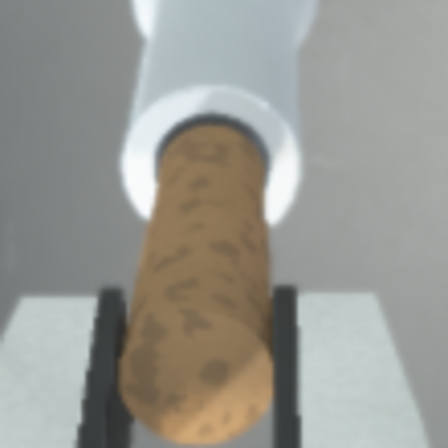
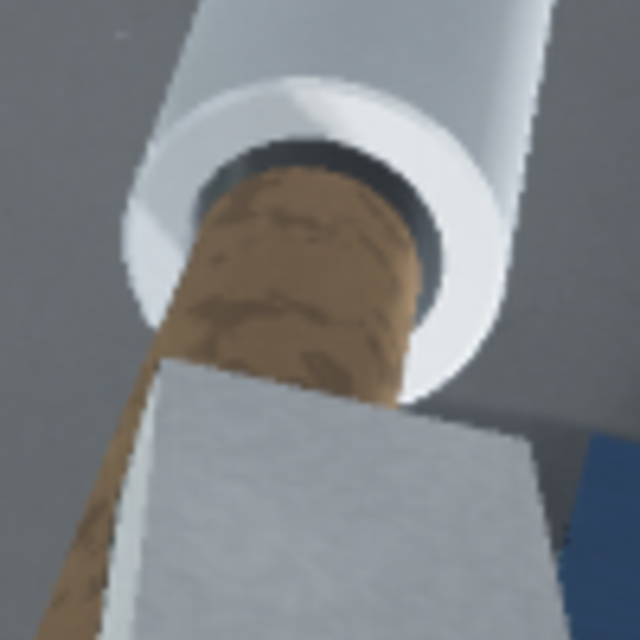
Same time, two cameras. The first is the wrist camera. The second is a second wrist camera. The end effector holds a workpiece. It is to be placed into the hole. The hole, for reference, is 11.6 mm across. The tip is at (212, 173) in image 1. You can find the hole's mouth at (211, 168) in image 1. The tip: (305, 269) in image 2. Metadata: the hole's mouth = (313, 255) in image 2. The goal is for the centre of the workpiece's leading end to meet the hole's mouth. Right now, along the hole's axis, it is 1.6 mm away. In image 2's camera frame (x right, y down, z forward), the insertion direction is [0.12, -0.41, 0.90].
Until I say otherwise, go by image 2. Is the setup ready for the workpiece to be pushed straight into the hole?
Yes. It's lined up and straight, so guide it straight in.
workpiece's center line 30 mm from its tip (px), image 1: (200, 322)
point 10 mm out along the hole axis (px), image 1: (208, 212)
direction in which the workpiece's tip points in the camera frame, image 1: [0.01, -0.33, 0.94]
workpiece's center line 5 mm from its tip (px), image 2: (290, 325)
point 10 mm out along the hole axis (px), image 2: (283, 368)
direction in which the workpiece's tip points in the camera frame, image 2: [0.12, -0.41, 0.90]
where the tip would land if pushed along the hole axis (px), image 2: (310, 253)
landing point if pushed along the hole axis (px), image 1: (212, 166)
